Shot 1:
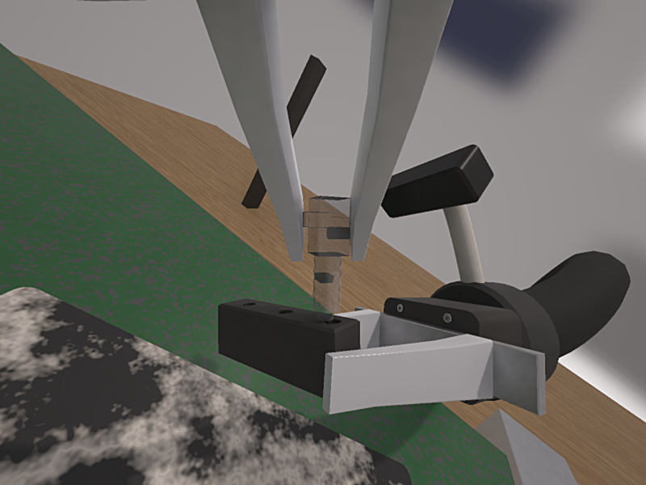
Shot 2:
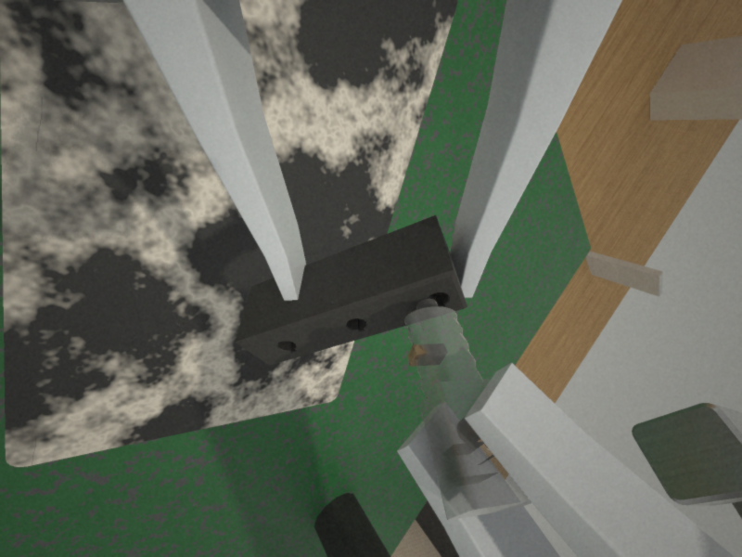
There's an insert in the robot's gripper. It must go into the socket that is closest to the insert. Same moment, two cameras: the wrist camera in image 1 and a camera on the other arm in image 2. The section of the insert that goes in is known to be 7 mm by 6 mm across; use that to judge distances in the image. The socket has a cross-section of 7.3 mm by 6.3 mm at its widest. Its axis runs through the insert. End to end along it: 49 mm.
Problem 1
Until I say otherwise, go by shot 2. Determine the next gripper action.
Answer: Tilt the insert's back end 5° to the left, pivoting on its tip. Roll it 34° anticlockwise, as seen from its back end. Move the insert 3.6 mm to the right and 0.6 mm toward the viewer. Then push it straight in.

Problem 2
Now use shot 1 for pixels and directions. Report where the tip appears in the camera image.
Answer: (325, 318)

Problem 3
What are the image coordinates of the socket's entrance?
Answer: (332, 321)

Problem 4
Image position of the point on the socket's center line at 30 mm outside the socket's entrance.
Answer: (332, 246)

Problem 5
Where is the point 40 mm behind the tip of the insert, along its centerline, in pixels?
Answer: (328, 220)

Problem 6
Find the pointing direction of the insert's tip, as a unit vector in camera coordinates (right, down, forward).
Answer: [-0.03, 1.00, 0.07]

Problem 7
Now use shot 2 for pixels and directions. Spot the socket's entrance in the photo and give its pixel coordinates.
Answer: (437, 300)

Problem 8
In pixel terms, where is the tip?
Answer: (426, 304)

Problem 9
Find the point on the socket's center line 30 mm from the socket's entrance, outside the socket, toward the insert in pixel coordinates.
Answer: (463, 403)

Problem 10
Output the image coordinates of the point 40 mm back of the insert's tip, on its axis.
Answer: (475, 456)

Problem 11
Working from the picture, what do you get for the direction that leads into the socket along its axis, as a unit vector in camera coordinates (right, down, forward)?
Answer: [-0.04, -0.73, 0.68]

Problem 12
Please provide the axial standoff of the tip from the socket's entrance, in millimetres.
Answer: 0.4 mm

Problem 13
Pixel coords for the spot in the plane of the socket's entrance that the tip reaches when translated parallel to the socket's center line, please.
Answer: (426, 303)

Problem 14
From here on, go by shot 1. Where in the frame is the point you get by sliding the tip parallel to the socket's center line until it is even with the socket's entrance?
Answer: (325, 319)
